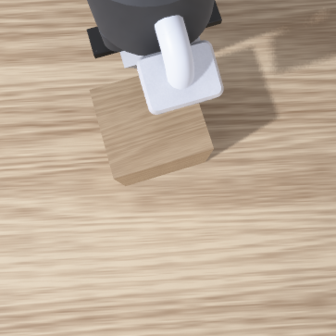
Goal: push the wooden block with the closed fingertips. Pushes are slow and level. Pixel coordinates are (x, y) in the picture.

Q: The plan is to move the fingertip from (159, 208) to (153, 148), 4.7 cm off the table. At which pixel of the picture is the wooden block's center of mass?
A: (153, 129)

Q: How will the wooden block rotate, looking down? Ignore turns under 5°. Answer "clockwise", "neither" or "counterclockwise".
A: neither
